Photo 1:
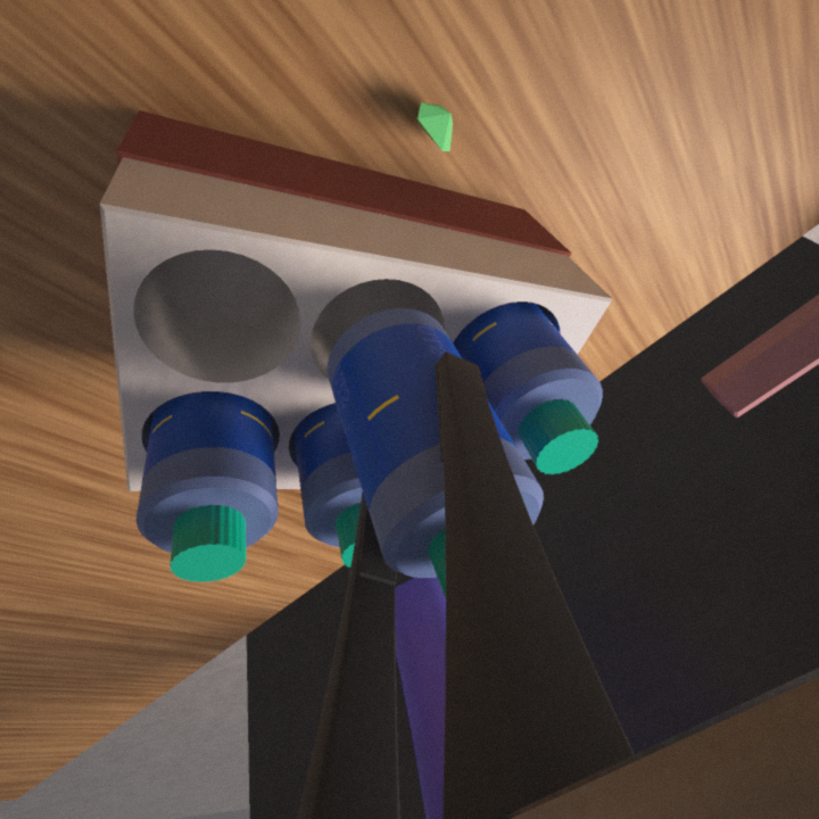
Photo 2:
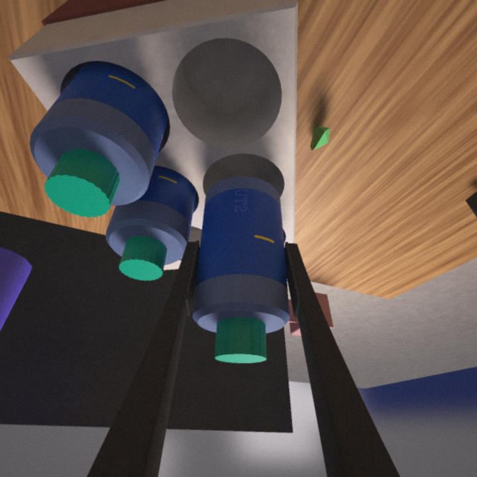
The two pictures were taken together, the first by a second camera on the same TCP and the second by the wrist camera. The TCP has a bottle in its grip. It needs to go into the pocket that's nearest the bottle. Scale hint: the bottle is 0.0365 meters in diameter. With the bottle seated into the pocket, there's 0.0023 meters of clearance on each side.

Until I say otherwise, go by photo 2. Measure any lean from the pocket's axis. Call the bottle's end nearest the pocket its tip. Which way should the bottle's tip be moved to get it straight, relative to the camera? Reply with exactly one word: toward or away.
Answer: away

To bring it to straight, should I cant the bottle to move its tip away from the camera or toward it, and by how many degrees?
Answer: Tip away from the camera, 4°

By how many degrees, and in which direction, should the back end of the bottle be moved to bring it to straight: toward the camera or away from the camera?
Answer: 4°, toward the camera

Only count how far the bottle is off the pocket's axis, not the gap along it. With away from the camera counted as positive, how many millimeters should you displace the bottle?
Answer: -1.0 mm

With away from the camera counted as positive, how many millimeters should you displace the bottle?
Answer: -1.0 mm

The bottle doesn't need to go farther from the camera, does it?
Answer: No, it doesn't.
